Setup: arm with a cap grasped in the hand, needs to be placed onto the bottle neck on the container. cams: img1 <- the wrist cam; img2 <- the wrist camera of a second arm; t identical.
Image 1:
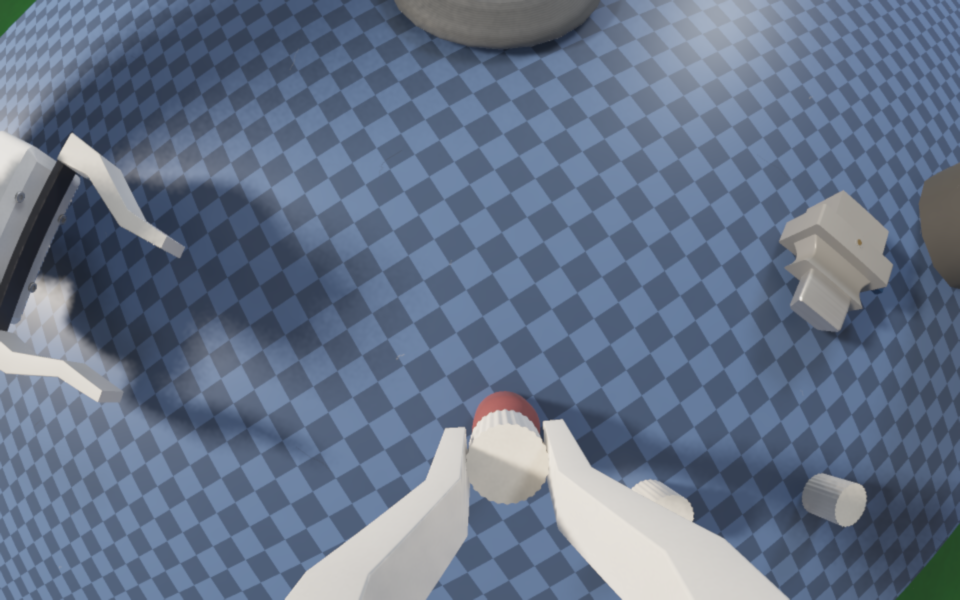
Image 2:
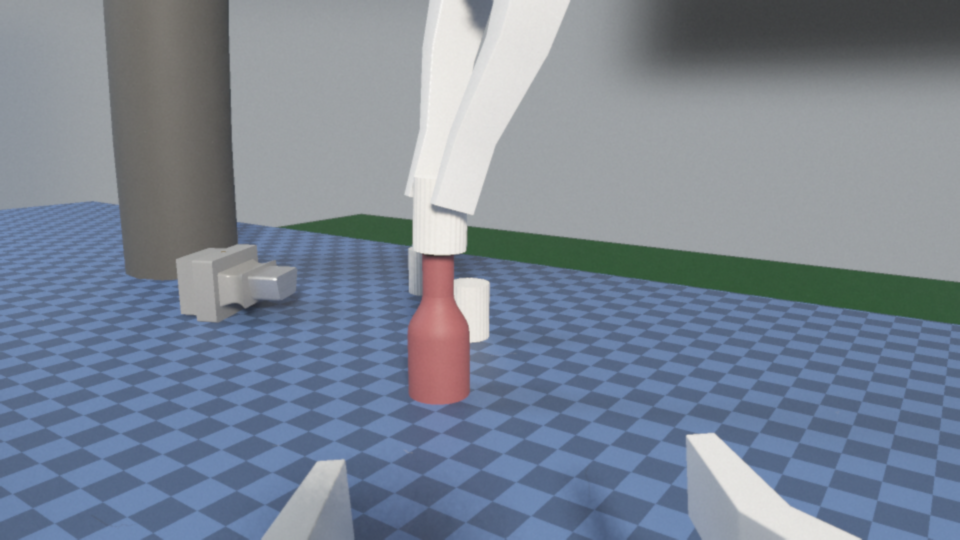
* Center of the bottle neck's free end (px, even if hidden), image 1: [510, 442]
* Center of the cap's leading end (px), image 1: [505, 443]
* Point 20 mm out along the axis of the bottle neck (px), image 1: [514, 456]
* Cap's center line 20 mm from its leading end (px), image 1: [506, 460]
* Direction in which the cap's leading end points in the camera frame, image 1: [0.03, 0.10, 0.99]
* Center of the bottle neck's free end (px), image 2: [437, 253]
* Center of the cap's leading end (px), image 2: [439, 249]
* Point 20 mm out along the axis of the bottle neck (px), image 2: [437, 194]
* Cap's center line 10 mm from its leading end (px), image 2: [440, 220]
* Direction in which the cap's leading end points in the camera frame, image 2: [-0.04, 0.98, 0.22]
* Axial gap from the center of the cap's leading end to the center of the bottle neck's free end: 2 mm
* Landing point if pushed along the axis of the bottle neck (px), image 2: [439, 253]
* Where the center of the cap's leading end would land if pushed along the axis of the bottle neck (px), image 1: [504, 442]

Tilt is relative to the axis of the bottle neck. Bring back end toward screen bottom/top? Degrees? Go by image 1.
Toward screen top, 1.7°

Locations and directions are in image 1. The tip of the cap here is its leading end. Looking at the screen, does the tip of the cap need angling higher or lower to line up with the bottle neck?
Lower

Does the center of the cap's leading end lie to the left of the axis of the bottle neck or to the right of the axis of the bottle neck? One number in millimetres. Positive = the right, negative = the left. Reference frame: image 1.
-2

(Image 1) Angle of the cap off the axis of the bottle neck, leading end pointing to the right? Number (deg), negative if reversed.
0.7

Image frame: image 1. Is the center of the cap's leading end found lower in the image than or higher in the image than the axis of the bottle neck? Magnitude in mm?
0 mm

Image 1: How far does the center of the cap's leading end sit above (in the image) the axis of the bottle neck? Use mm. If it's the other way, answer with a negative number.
0

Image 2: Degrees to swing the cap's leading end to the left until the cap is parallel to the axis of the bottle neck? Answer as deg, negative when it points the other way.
-1.8
